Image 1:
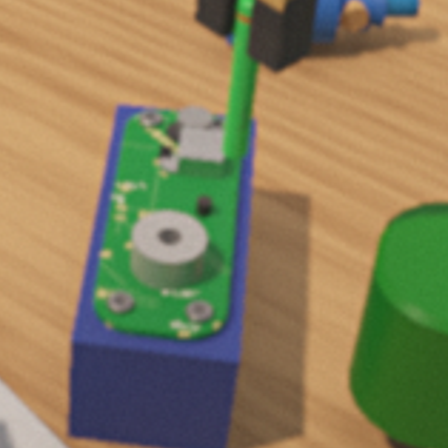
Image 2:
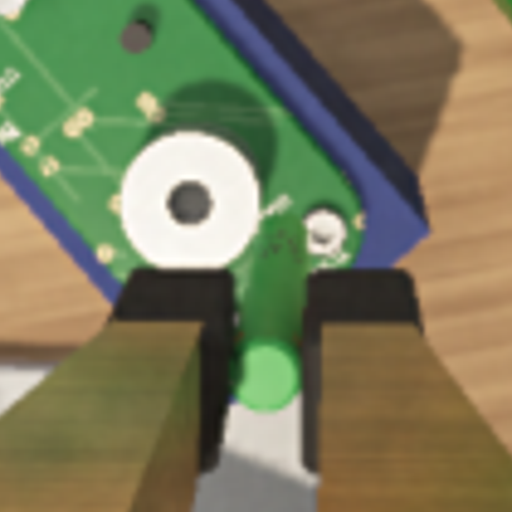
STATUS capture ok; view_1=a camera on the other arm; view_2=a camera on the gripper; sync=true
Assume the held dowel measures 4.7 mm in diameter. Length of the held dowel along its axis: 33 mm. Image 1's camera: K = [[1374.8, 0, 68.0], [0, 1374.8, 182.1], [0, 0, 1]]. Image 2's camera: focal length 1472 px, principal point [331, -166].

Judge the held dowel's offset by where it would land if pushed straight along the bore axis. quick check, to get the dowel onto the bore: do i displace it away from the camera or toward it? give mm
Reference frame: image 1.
away from the camera, 4.7 mm
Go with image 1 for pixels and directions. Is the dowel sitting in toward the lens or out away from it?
in
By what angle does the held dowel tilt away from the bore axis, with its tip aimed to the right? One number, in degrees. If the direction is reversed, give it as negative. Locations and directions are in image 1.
0
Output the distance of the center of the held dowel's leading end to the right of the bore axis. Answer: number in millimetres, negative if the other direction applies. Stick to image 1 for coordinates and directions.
+10.2
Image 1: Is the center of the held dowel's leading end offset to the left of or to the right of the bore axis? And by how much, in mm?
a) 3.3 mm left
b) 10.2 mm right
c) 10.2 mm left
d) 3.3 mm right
b
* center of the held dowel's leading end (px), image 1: [234, 152]
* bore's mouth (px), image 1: [169, 236]
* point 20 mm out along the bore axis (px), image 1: [177, 157]
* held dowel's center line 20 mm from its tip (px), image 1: [246, 62]
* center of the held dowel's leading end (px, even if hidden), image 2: [283, 237]
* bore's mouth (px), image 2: [189, 203]
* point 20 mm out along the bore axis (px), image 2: [166, 254]
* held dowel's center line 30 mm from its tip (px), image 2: [267, 360]
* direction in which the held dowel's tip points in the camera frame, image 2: [0.00, 0.01, 1.00]
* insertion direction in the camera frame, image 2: [0.01, 0.02, 1.00]
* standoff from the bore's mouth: 26.6 mm
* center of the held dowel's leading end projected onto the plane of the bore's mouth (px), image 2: [294, 172]
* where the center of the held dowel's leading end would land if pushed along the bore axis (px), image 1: [220, 259]
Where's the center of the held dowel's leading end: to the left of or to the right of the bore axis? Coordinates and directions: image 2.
right
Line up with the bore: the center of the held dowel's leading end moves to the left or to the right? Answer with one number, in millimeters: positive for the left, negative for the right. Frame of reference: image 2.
+10.8
